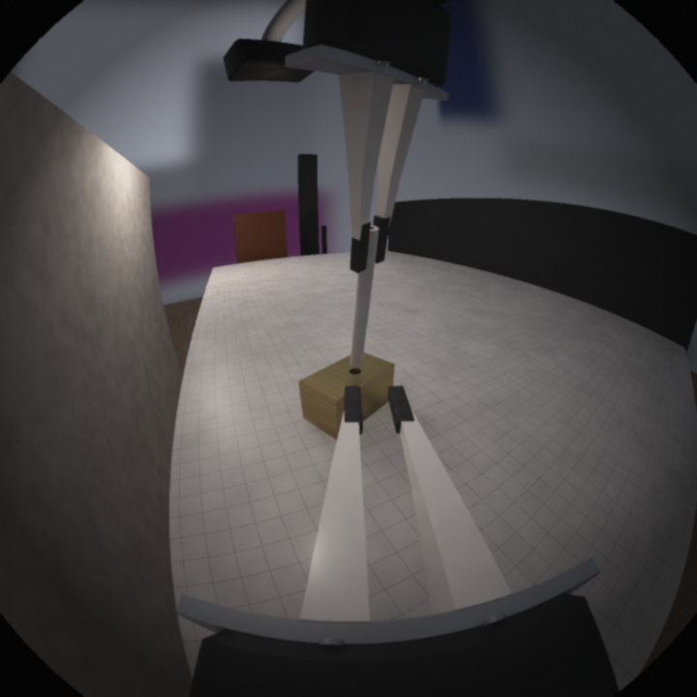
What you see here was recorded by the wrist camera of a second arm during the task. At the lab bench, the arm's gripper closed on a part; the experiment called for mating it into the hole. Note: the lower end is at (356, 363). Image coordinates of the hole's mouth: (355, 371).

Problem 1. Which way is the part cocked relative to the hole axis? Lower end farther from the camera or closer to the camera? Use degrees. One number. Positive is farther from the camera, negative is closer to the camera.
20
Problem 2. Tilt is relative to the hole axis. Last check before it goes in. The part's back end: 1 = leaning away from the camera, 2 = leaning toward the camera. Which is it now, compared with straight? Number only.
2
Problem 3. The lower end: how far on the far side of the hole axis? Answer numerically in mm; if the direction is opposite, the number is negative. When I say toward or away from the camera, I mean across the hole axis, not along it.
0
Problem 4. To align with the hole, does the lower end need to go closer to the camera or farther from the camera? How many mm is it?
0 mm
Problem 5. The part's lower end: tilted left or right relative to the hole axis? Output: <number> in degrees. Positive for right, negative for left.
-4
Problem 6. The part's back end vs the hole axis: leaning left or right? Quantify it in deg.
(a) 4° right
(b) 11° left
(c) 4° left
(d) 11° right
a
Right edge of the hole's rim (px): (361, 371)
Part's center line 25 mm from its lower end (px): (358, 342)
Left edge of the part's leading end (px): (350, 362)
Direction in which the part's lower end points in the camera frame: [-0.05, 0.70, 0.71]
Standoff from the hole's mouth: 8 mm
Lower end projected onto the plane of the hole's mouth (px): (356, 371)
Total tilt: 20°
